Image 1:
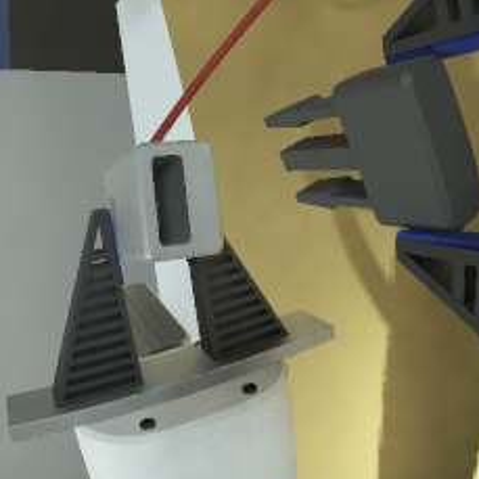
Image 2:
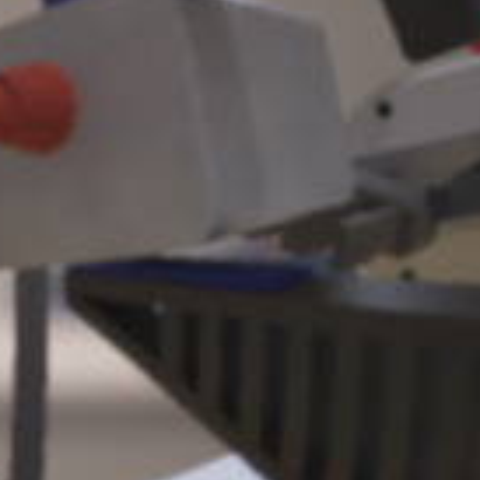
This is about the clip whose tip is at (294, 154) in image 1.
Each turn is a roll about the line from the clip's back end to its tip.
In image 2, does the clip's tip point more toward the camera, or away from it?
toward

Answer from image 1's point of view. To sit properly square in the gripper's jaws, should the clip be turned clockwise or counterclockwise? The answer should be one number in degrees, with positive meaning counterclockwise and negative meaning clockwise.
-22
